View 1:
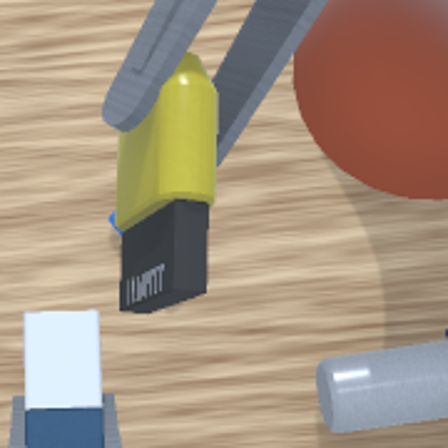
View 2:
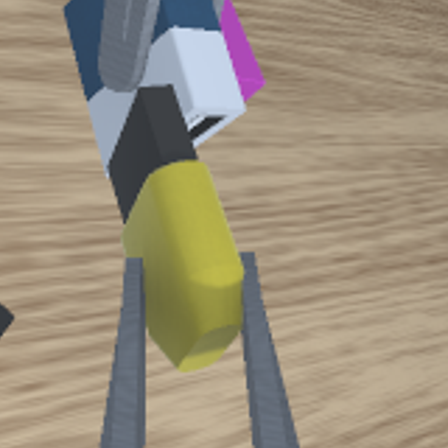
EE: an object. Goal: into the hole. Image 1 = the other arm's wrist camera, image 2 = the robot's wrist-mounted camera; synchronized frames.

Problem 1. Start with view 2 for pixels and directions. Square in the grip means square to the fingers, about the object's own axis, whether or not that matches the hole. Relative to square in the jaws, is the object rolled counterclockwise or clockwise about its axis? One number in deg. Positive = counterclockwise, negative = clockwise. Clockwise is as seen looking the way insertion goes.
-18
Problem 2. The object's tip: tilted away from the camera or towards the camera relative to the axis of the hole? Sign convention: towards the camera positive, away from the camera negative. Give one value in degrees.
-9
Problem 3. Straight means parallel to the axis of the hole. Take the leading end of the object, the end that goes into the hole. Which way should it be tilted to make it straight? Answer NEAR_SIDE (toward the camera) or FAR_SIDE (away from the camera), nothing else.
NEAR_SIDE
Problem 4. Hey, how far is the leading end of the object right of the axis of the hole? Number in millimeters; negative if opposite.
-4.3
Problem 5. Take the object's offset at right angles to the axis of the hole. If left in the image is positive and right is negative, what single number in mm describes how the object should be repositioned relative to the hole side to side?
-4.3 mm
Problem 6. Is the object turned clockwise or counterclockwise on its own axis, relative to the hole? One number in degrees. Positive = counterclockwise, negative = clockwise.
17
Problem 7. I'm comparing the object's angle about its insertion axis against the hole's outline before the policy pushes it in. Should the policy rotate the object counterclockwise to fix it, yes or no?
No.
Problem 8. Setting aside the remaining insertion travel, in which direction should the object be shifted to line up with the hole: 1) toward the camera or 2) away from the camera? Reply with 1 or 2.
2
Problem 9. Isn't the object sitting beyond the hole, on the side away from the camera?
No
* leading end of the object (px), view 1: [159, 303]
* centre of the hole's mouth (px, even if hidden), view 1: [62, 336]
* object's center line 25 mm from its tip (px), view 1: [165, 126]
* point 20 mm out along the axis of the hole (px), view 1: [58, 209]
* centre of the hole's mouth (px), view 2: [173, 144]
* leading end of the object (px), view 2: [137, 126]
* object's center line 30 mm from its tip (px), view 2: [202, 329]
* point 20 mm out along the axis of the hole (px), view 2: [208, 269]
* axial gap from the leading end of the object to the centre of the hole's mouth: 1.7 mm
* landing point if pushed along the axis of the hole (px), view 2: [134, 115]
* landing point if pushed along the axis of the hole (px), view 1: [160, 315]
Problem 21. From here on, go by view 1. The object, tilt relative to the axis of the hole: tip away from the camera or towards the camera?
away
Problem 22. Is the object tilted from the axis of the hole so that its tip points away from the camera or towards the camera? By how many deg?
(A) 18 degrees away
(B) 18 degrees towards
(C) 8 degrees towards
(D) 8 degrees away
D
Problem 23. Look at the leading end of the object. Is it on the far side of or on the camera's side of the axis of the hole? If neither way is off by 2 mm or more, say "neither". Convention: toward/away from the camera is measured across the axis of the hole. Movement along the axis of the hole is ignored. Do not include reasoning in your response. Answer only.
camera's side
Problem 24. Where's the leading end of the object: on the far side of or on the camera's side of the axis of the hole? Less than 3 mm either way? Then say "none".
camera's side
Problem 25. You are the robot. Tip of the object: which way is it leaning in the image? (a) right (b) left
b
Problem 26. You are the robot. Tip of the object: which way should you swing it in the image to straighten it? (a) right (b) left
a
